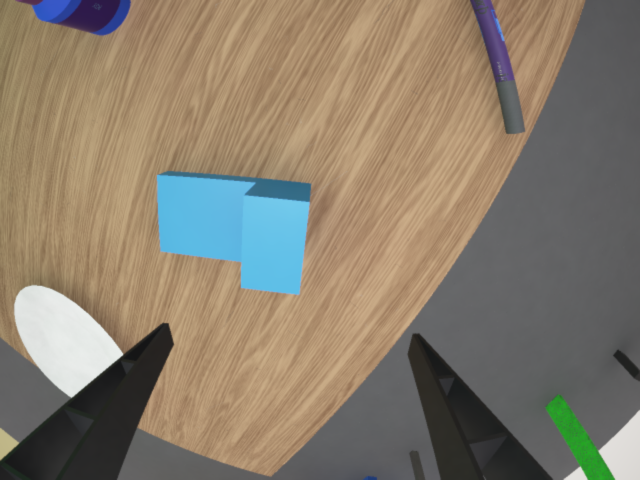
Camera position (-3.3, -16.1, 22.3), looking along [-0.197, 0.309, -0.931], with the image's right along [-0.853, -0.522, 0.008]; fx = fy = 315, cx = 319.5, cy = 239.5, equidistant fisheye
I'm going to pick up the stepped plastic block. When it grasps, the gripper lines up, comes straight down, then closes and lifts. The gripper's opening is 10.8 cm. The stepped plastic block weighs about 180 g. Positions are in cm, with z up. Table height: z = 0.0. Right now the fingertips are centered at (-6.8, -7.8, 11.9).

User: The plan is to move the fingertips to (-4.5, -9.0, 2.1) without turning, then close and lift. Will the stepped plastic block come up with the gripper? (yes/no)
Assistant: yes
